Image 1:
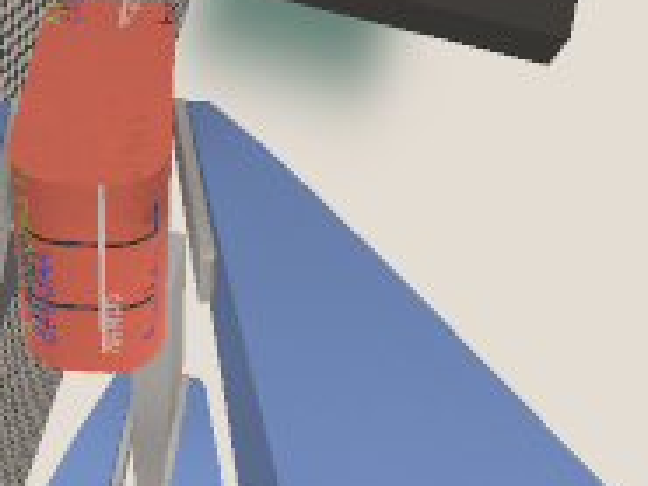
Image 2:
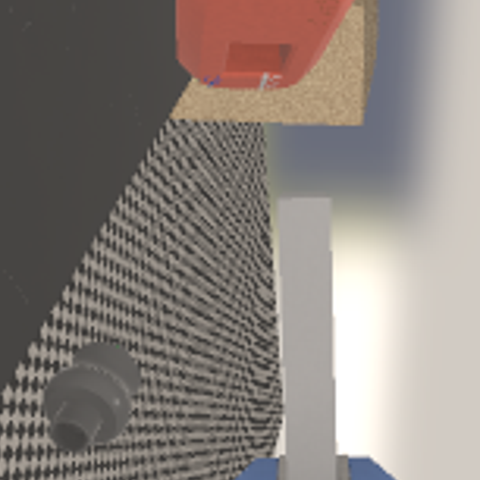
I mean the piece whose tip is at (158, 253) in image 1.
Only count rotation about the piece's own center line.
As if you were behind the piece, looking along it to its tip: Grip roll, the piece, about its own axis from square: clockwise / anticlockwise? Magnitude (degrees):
1° anticlockwise
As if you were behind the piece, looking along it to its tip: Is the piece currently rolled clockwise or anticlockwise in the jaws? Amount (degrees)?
1° anticlockwise
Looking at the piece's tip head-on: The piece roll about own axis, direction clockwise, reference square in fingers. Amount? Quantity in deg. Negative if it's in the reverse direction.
1
